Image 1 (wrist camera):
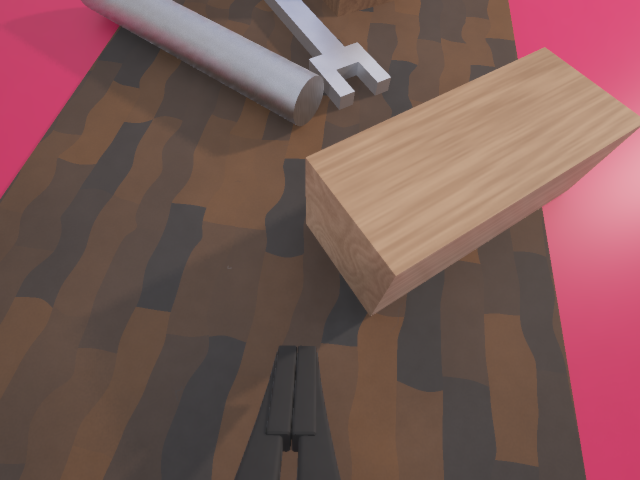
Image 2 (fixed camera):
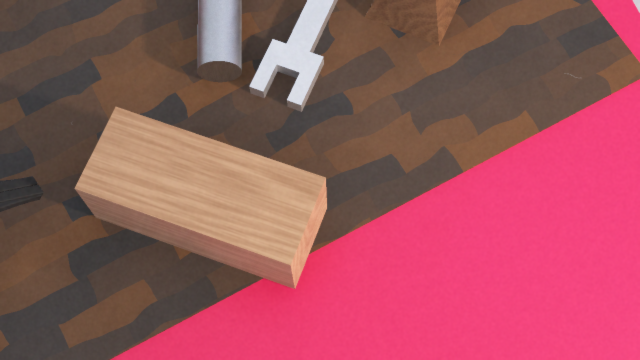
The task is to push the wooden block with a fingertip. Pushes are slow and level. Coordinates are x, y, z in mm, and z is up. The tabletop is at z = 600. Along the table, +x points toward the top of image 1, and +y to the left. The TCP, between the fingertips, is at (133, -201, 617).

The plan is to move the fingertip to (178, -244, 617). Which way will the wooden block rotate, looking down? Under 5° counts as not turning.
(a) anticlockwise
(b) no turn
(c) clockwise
b

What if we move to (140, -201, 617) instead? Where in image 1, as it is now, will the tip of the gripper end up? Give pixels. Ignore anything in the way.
(297, 334)

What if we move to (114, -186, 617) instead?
(256, 405)
